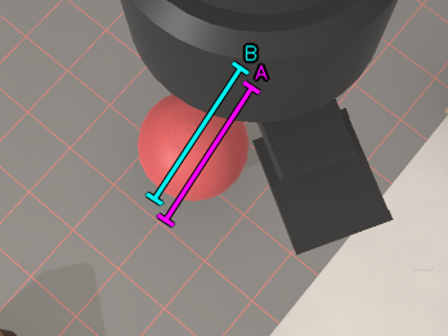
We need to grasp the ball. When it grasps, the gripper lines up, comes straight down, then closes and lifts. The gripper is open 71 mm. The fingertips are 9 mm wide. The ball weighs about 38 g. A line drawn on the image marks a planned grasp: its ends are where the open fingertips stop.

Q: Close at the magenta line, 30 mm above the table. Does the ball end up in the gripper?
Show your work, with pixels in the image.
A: Open fingertips: [165, 220] and [251, 87]
Way in: clear.
The fingers overlap it by 19 mm from their tips.
Width at the pads: 46 mm
Once gripped, the pads press on it about 15° from head-on.
Weight: about 38 g
Center of mass: [193, 145], 9 mm horizontally from the middle of where it's gripped
The pads can hold that.
Answer: Yes.
